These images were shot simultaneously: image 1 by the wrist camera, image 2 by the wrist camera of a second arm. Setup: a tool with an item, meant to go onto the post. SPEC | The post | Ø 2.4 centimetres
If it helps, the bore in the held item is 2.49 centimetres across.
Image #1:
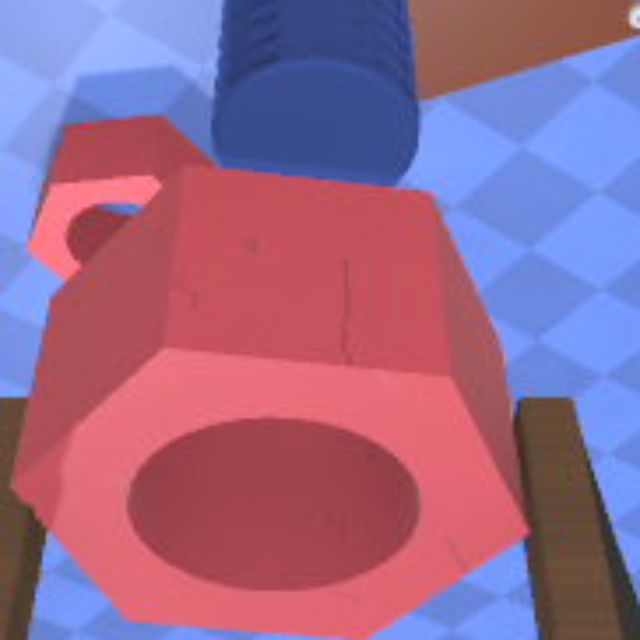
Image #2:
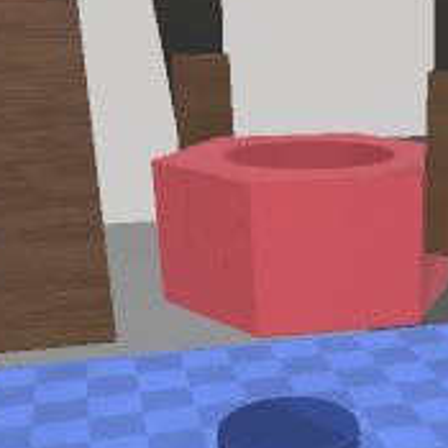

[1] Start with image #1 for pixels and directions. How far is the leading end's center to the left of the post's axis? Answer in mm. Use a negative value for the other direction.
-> +3.7

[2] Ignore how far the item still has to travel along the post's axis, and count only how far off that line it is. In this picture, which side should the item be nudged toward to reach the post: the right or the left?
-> It should be nudged toward the right.

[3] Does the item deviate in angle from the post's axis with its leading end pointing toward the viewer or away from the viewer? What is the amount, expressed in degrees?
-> 0.0°

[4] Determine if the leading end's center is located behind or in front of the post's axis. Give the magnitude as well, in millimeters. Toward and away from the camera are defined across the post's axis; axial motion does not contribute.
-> Behind, 2.5 mm

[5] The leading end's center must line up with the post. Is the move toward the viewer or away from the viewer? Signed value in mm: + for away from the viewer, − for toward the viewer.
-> -2.5
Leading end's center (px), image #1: [279, 318]
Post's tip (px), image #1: [316, 143]
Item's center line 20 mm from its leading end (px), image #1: [274, 505]
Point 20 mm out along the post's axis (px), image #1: [317, 280]
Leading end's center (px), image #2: [312, 290]
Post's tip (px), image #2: [288, 423]
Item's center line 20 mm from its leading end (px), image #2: [309, 156]
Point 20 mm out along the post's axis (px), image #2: [284, 306]
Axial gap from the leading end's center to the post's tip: 22.6 mm
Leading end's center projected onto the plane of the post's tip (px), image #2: [316, 424]
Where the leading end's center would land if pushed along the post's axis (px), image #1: [282, 159]
